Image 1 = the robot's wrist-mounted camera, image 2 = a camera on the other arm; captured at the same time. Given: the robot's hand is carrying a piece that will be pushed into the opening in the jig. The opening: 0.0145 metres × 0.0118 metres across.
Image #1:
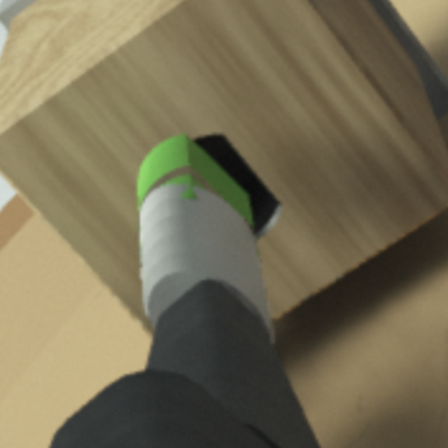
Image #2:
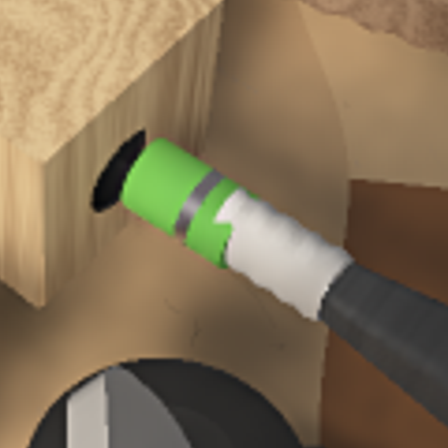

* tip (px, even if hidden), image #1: (193, 182)
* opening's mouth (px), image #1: (219, 193)
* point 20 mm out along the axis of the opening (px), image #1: (223, 276)
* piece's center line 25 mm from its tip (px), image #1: (205, 283)
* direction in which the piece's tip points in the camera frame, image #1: [-0.09, -0.44, 0.89]
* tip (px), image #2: (145, 170)
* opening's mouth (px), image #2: (123, 170)
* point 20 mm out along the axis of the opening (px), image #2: (225, 243)
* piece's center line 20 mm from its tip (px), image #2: (256, 240)
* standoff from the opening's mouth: 4 mm
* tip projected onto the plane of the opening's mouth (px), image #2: (123, 154)
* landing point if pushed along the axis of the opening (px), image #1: (193, 166)

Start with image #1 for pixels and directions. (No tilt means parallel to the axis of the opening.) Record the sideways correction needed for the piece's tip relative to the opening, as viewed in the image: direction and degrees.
Right, 3°

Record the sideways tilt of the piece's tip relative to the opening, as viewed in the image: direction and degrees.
Left, 3°

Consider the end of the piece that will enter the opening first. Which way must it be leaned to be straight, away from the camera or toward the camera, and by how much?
Toward the camera, 2°

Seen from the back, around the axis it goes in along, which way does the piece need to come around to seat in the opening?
Clockwise

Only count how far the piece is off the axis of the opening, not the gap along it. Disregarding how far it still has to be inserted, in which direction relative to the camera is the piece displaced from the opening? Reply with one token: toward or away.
toward

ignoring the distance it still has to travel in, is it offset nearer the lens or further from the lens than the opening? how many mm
nearer the lens, 4 mm

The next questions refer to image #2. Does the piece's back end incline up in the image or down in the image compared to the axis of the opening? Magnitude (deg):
3° up

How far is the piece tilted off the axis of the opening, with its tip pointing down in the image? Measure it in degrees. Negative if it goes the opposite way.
3
